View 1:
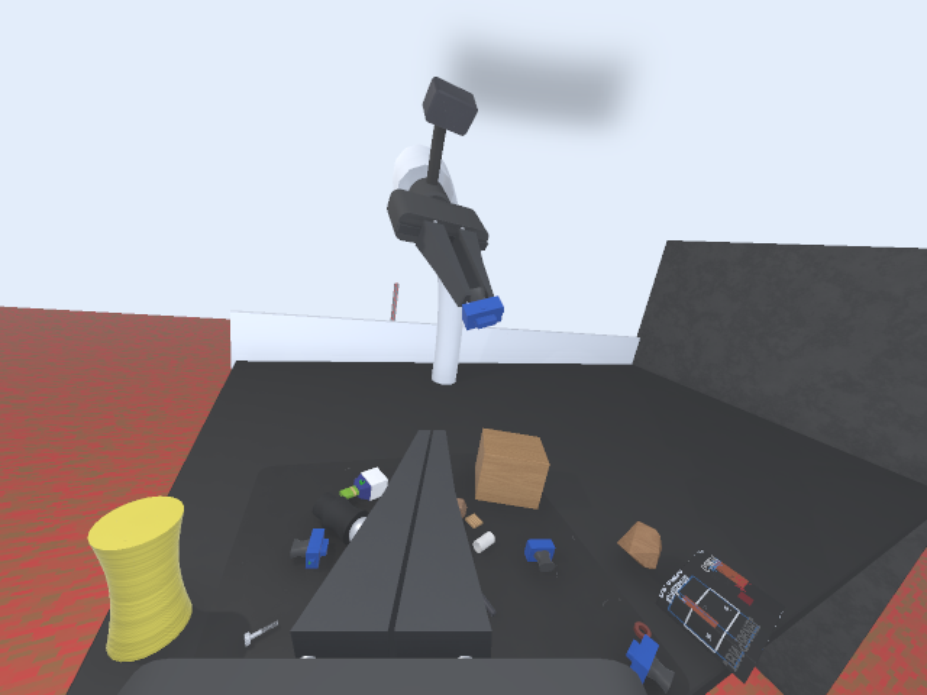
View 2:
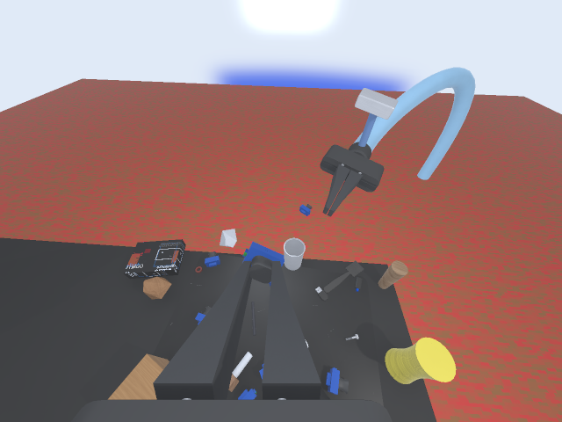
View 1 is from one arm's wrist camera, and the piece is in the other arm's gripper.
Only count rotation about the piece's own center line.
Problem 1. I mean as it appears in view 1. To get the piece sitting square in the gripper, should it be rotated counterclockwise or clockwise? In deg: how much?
26 degrees clockwise
